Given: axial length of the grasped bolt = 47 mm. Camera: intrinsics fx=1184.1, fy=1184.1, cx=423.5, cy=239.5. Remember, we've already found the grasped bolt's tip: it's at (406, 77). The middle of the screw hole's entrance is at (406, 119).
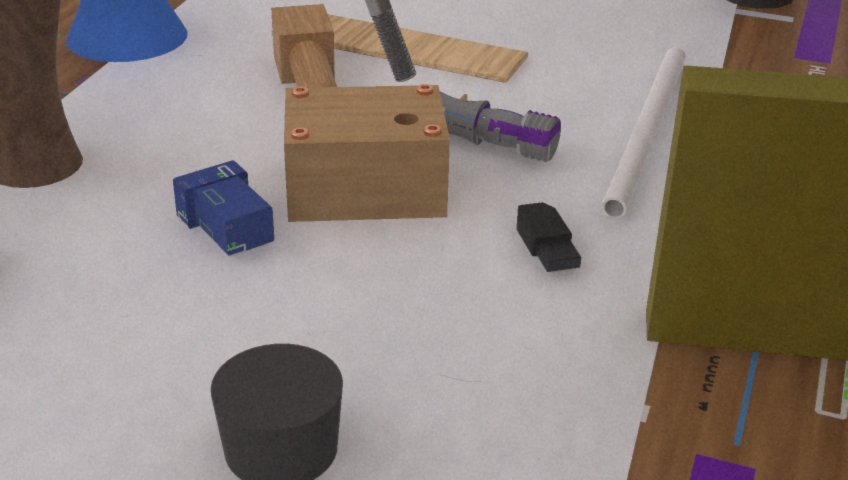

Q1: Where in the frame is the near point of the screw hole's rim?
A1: (406, 124)
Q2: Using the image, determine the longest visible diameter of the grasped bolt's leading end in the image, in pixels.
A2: 22
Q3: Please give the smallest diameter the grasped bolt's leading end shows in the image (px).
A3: 8
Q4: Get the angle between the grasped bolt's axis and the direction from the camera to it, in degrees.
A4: 70
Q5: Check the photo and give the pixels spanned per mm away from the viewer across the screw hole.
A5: 1.3
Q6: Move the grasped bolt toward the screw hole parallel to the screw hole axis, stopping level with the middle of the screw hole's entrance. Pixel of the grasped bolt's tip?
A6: (405, 126)
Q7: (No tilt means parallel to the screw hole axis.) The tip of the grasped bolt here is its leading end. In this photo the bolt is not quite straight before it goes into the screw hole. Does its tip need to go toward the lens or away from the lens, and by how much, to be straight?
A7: Away from the lens, 5°
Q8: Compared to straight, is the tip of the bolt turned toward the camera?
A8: Yes
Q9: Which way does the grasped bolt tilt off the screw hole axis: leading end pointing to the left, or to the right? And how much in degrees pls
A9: 20 deg right
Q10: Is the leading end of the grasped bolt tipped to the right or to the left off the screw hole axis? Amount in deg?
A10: 20 deg right
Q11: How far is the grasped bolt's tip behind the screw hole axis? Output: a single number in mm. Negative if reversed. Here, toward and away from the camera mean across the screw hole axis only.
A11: -5.7
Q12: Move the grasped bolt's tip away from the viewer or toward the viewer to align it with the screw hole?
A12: Away
